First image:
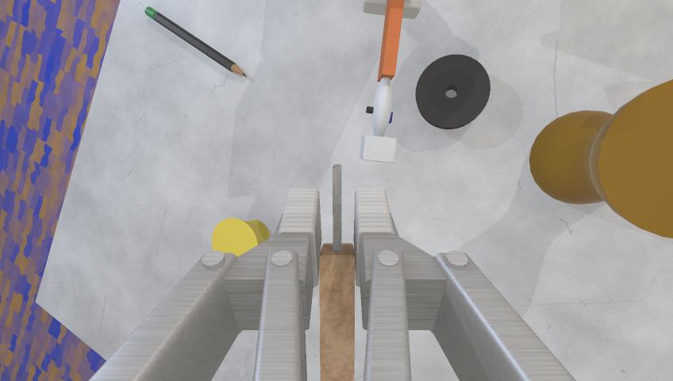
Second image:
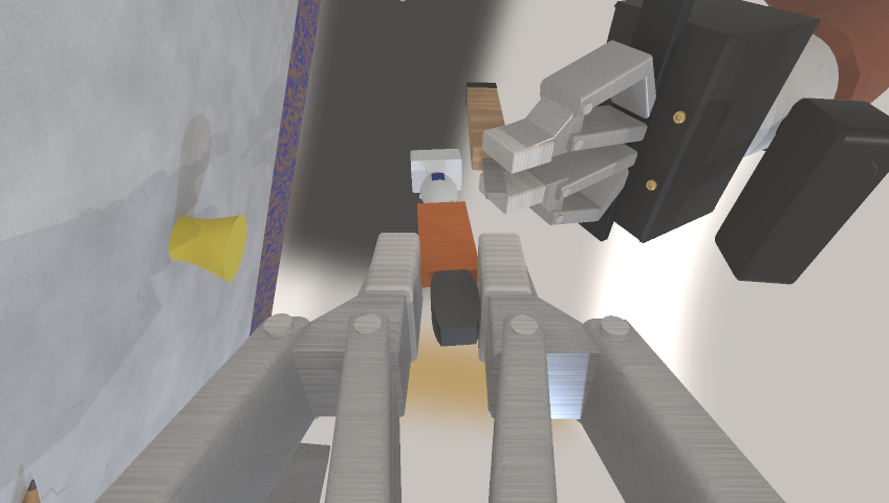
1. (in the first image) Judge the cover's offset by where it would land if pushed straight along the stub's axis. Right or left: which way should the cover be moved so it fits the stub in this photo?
left

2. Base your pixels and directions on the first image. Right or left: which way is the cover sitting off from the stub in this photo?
right

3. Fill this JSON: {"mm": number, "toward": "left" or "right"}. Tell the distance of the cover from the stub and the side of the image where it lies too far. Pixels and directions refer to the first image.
{"mm": 13, "toward": "right"}

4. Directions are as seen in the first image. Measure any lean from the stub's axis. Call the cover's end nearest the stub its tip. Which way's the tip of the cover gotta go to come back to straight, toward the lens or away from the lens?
Toward

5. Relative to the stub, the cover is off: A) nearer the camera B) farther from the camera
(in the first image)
B

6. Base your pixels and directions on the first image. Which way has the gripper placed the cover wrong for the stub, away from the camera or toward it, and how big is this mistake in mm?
Away from the camera, 24 mm.

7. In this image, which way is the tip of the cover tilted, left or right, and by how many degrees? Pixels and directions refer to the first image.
Left, 6 degrees

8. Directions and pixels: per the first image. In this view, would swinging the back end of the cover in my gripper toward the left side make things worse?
No
